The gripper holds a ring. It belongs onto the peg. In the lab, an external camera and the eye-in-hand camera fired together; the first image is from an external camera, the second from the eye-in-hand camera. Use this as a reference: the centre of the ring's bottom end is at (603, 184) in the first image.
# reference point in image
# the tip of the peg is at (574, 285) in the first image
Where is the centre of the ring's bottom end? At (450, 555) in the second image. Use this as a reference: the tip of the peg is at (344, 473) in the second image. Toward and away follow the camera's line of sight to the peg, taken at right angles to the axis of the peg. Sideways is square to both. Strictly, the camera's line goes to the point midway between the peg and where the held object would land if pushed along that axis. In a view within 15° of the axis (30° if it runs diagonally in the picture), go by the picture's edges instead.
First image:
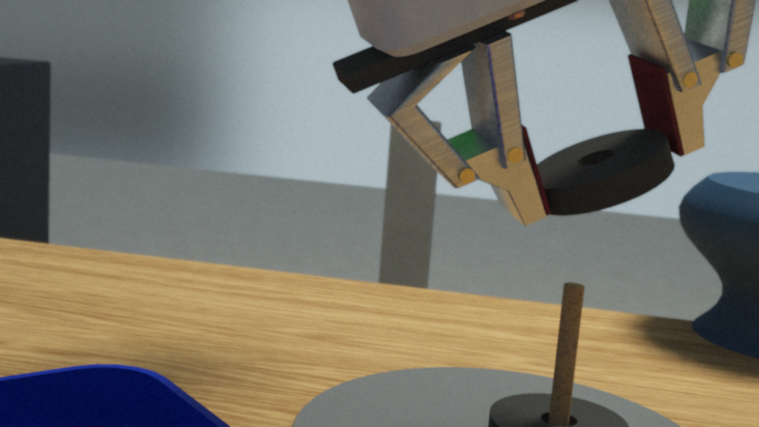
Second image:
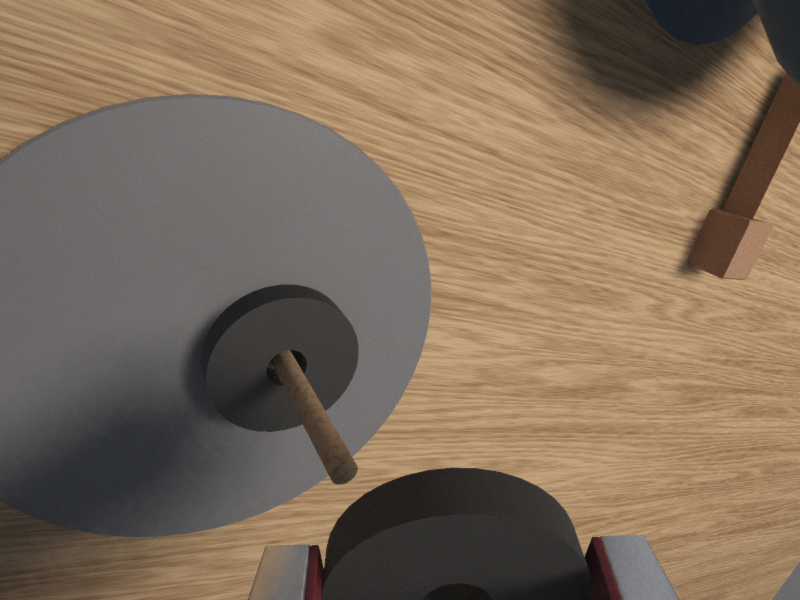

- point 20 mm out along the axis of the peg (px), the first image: (581, 221)
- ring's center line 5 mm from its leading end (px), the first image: (599, 169)
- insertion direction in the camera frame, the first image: [-0.07, 0.98, 0.19]
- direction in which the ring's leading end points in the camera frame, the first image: [0.35, 0.89, 0.28]
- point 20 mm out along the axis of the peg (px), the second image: (383, 544)
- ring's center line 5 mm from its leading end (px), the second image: (453, 582)
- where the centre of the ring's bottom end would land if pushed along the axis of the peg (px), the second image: (377, 444)
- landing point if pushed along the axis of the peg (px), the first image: (592, 281)
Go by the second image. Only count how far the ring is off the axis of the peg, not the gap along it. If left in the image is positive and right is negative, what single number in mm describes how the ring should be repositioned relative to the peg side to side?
+9.3 mm
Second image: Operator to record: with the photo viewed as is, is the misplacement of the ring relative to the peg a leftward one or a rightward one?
Rightward
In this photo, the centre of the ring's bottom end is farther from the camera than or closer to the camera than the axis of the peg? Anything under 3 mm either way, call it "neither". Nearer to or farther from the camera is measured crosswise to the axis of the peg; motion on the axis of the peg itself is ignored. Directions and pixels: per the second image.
neither
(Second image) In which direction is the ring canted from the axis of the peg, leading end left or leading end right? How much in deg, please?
right, 24.1 degrees
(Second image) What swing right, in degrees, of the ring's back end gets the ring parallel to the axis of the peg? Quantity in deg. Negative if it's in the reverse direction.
24.1
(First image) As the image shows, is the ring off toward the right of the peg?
Yes
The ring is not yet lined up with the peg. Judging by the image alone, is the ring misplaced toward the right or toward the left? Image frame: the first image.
Toward the right
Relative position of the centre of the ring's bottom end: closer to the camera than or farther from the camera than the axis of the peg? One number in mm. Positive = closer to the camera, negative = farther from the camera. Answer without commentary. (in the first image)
-7.8
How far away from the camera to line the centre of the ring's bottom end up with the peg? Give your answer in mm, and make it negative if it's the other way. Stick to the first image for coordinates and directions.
-7.8
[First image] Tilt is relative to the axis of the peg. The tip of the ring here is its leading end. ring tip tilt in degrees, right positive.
22.6
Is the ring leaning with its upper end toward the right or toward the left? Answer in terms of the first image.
Its upper end is leaning toward the left.
